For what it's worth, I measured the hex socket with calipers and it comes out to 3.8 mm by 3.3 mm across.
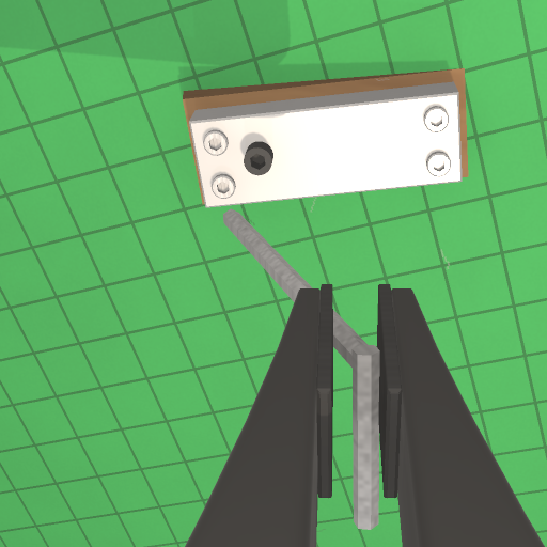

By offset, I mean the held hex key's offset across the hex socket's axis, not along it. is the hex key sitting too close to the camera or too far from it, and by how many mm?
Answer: too close to the camera, 1 mm
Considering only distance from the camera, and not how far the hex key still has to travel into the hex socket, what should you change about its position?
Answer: Move it farther from the camera
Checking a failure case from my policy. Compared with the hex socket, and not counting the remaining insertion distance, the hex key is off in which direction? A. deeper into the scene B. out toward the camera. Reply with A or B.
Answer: B
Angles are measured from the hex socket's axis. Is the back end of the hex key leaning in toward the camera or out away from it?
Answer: toward
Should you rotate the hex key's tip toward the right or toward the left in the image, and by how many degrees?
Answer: Toward the right, 18°
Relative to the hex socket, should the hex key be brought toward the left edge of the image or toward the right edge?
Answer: It should be brought toward the right edge.
